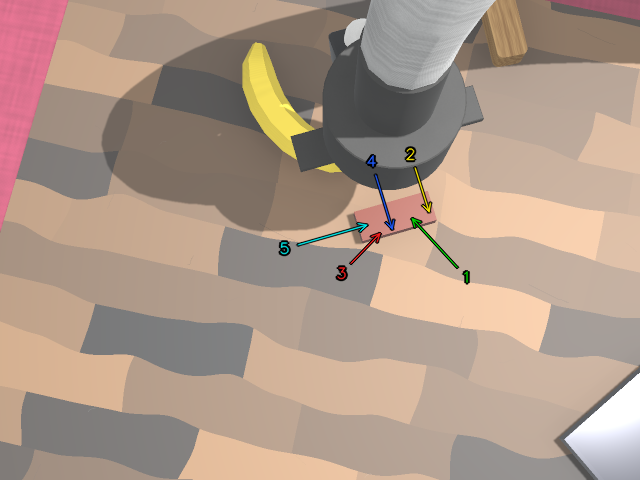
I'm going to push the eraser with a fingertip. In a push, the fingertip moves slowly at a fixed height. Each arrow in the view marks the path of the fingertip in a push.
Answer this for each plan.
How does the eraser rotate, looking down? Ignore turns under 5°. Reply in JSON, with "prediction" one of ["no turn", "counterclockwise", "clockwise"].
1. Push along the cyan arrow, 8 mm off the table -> {"prediction": "no turn"}
